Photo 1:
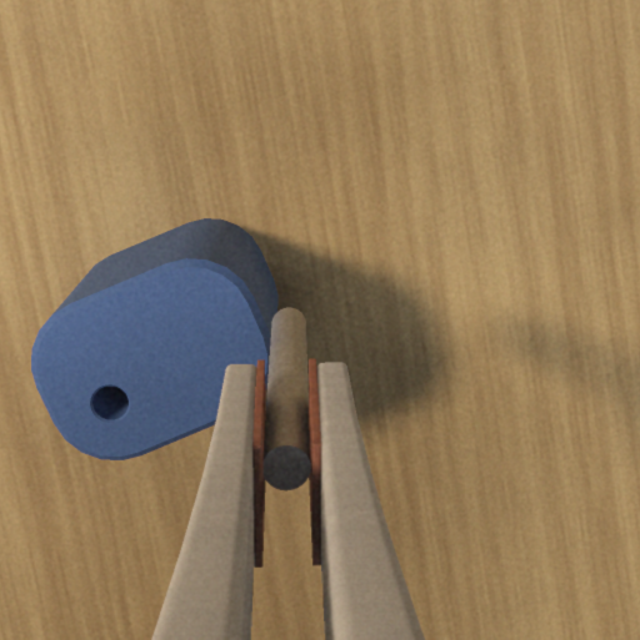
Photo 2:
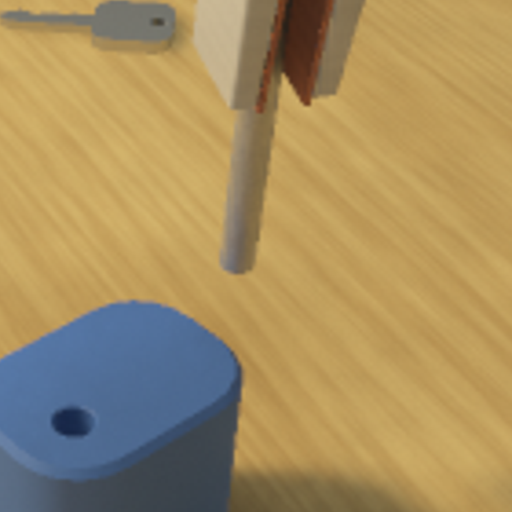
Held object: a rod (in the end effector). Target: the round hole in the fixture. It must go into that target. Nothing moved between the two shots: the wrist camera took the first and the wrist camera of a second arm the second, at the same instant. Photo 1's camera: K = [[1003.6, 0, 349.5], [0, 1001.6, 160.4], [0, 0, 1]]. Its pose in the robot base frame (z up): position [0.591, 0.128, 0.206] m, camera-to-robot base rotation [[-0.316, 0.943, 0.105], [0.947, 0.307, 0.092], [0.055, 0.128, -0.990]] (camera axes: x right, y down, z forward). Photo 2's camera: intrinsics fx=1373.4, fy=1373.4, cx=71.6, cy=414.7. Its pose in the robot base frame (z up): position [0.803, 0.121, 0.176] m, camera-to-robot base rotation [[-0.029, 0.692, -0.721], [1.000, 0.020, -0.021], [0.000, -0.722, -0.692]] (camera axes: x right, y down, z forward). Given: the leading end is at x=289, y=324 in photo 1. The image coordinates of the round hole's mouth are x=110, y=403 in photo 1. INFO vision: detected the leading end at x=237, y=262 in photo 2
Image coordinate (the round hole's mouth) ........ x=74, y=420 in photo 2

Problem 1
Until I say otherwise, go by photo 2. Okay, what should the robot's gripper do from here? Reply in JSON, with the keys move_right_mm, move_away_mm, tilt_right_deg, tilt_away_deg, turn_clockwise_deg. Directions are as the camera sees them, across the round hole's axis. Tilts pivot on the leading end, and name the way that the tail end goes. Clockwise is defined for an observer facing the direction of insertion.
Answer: {"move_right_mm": -22.6, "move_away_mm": -26.6, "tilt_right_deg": -1, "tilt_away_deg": 2, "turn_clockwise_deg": 0}
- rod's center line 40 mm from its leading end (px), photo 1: x=287, y=432
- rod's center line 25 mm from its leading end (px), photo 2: x=255, y=123
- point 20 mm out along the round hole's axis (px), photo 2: x=74, y=313
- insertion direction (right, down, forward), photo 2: [0.00, 0.72, 0.69]
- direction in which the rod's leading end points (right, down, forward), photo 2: [-0.01, 0.69, 0.72]
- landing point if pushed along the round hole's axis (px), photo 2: x=232, y=311
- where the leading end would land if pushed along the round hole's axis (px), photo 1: x=289, y=307
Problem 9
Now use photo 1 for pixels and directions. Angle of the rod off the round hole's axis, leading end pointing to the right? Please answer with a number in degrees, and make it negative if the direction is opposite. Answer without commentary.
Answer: -1
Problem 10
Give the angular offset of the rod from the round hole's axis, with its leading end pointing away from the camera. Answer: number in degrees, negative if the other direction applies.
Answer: -2
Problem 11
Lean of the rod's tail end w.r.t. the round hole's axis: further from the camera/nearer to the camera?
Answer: further
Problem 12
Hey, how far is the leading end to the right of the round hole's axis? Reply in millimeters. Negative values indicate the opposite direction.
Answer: 24.7
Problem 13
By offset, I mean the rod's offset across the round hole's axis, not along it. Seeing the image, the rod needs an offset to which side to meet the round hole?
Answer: The left
